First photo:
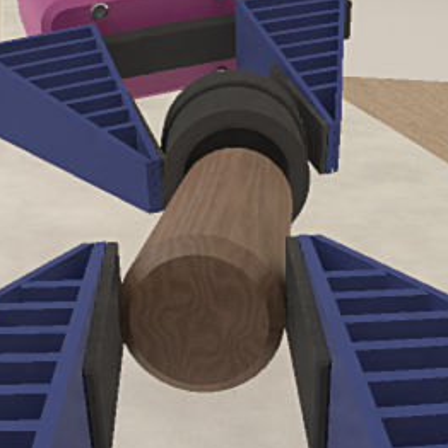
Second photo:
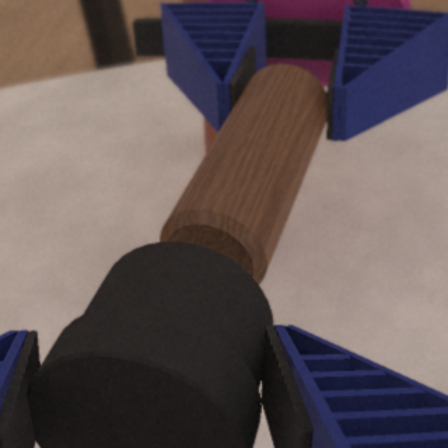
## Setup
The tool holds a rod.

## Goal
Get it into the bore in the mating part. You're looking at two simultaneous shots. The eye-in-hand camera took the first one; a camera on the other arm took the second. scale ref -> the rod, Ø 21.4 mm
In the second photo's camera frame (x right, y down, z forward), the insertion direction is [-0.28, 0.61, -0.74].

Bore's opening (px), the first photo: (236, 180)
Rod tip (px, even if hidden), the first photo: (236, 201)
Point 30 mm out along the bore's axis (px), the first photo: (241, 239)
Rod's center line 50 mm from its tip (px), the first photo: (209, 287)
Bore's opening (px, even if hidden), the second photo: (185, 317)
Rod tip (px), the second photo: (209, 261)
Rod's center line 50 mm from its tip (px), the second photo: (276, 124)
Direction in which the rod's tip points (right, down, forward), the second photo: [-0.36, 0.70, -0.62]
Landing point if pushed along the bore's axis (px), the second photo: (187, 310)
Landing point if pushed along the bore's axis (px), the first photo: (234, 173)

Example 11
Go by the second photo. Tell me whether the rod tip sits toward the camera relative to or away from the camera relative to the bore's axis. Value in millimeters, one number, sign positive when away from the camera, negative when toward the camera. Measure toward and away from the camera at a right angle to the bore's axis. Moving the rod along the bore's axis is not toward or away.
-1.6

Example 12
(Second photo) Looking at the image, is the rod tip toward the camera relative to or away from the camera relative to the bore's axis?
Toward

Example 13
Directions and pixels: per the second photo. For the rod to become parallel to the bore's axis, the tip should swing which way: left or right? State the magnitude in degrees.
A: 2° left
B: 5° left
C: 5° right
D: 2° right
D

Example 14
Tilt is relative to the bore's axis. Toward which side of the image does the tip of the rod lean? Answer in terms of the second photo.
Left

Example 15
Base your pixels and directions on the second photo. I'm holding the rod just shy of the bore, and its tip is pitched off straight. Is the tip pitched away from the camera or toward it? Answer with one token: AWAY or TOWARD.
AWAY

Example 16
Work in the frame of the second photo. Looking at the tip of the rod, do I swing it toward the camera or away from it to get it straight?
Toward

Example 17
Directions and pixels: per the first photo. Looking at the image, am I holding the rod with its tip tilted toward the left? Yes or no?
No

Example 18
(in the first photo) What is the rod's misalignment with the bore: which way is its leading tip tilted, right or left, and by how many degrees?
Right, 5 degrees
